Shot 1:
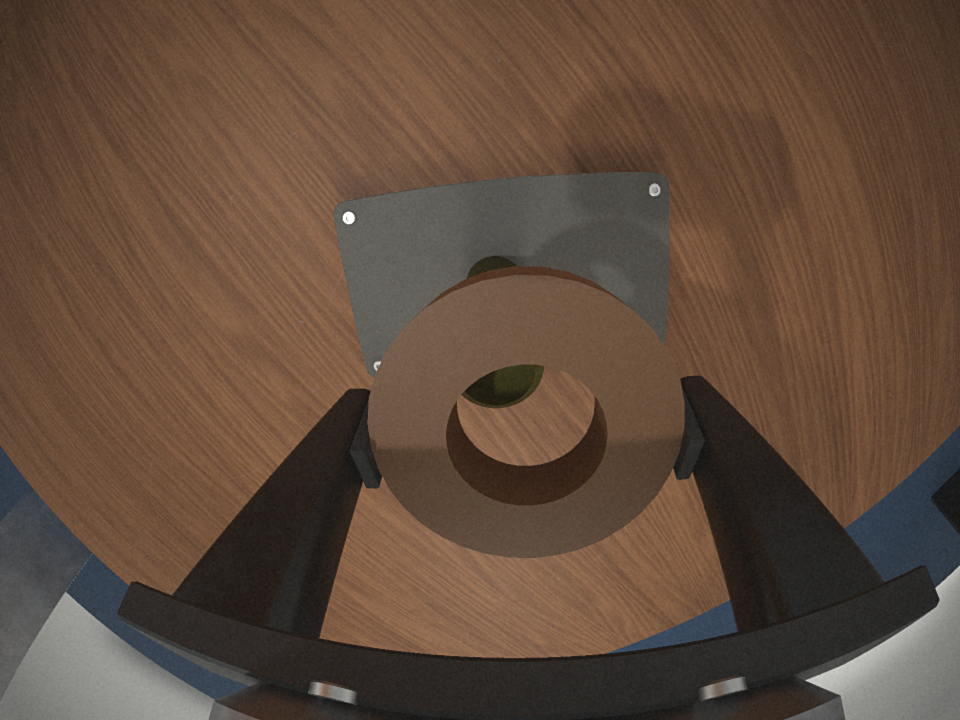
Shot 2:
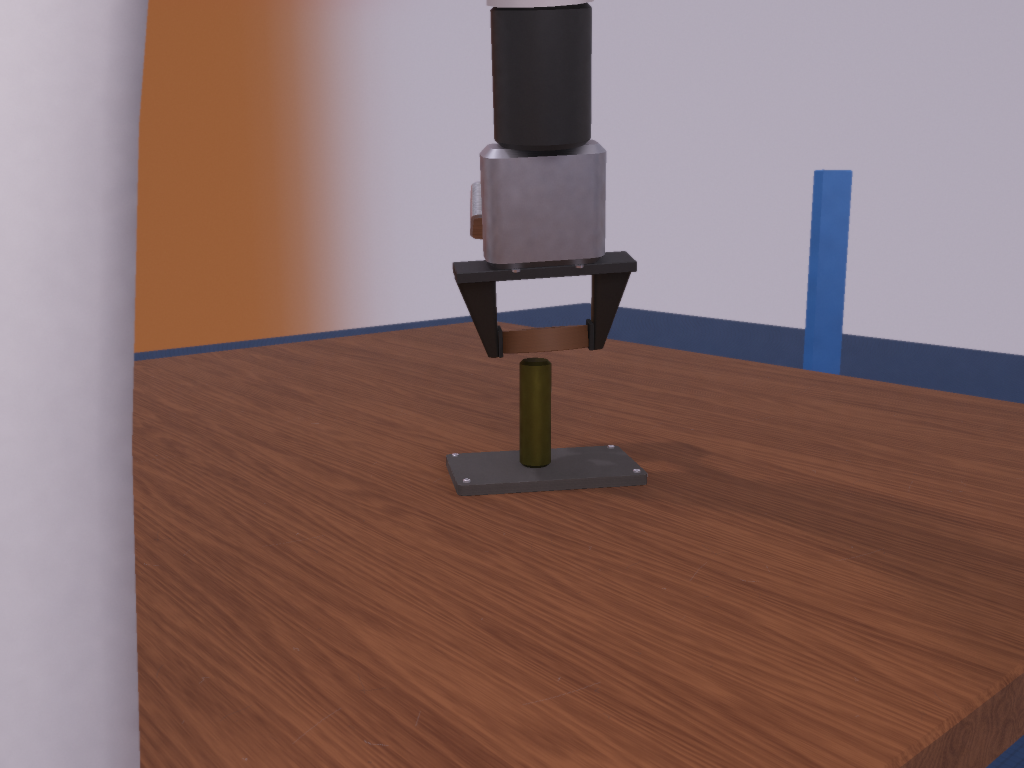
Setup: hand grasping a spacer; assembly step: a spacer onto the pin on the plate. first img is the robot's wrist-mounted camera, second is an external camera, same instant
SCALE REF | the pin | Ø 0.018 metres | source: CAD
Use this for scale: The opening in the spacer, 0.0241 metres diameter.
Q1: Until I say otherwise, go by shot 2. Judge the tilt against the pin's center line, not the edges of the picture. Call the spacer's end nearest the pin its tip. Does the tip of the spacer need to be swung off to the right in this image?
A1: No.
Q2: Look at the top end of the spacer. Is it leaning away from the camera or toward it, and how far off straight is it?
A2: Away from the camera, 7 degrees
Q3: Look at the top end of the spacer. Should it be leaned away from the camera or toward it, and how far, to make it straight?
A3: Toward the camera, 7 degrees
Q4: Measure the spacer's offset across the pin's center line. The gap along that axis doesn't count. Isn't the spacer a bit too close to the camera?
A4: Yes
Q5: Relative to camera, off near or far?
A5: Near
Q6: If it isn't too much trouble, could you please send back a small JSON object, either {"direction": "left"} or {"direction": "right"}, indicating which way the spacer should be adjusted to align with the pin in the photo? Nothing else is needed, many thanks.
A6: {"direction": "left"}
